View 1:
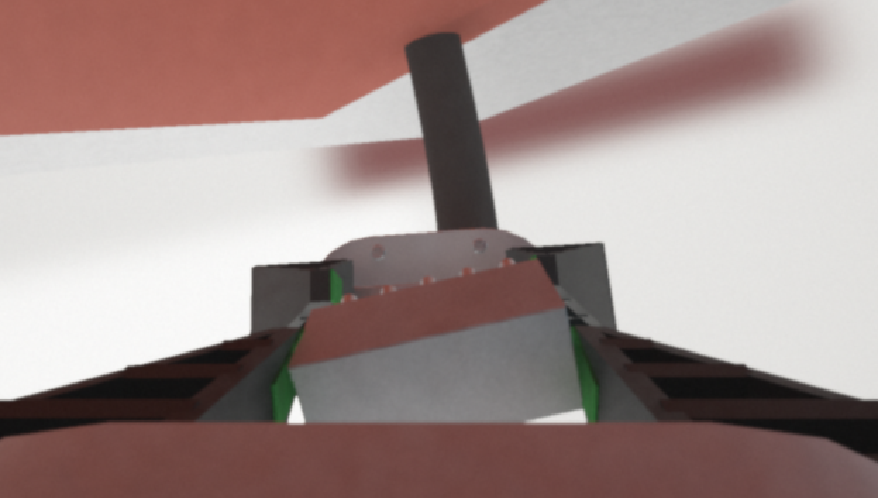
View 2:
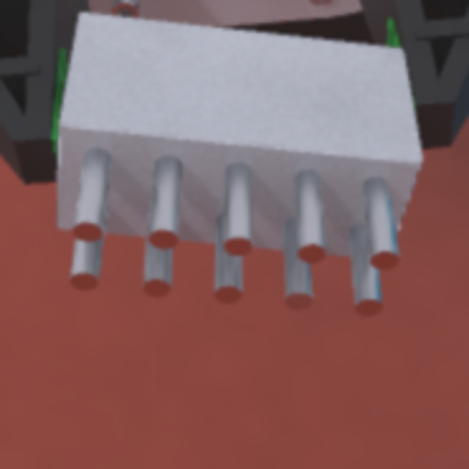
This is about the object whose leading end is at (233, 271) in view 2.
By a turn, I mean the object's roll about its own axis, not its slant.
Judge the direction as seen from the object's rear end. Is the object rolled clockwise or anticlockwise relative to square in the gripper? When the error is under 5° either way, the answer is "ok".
anticlockwise
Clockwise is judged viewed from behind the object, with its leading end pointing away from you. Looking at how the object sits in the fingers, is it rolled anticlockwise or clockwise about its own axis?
anticlockwise
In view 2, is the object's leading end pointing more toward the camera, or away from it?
toward
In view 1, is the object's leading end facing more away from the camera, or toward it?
away
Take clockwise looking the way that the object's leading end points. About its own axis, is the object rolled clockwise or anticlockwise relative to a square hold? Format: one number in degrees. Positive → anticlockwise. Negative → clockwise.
12
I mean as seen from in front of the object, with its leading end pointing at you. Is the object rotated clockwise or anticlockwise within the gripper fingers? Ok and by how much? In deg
12° clockwise
